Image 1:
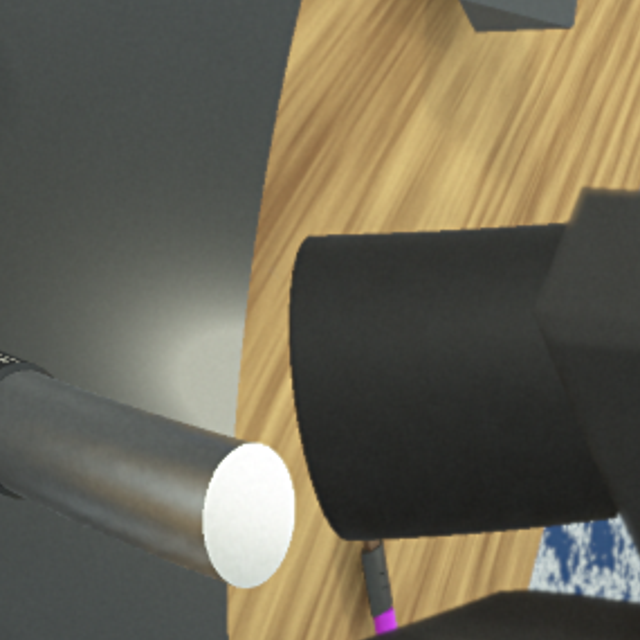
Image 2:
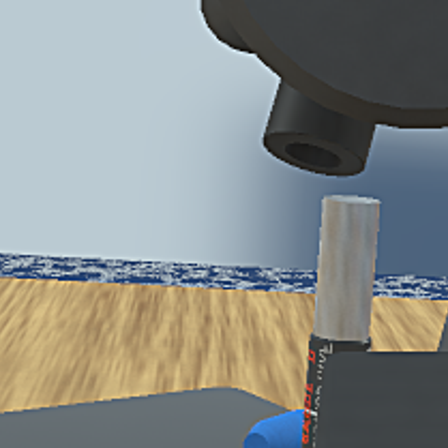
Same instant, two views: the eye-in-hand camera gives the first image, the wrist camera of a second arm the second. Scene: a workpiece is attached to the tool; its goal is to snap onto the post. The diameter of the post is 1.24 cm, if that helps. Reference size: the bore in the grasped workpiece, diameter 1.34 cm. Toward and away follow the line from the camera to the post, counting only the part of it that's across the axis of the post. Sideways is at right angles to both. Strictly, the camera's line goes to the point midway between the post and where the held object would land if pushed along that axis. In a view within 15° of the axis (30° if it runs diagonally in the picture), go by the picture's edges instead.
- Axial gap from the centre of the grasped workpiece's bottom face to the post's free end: 8.2 mm
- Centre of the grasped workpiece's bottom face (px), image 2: (313, 155)
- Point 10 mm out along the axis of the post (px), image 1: (350, 544)
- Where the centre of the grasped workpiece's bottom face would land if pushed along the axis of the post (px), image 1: (245, 370)
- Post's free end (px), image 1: (251, 516)
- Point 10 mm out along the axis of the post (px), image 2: (355, 153)
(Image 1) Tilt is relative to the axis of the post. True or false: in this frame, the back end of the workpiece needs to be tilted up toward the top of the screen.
False
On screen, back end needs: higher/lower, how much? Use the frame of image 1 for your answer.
Lower, 14.9°
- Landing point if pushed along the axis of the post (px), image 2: (310, 192)
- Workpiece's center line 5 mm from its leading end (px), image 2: (319, 135)
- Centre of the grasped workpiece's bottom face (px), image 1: (324, 388)
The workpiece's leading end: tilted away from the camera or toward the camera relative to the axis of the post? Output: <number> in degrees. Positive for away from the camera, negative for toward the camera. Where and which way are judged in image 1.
-22.0
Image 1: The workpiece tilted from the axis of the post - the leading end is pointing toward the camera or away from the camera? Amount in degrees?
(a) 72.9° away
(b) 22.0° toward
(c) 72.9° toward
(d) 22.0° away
b
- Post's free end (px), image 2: (351, 199)
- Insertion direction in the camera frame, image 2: [-0.08, 1.00, 0.06]
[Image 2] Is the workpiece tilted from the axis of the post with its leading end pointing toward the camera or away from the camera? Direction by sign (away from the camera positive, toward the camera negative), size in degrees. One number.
-24.3
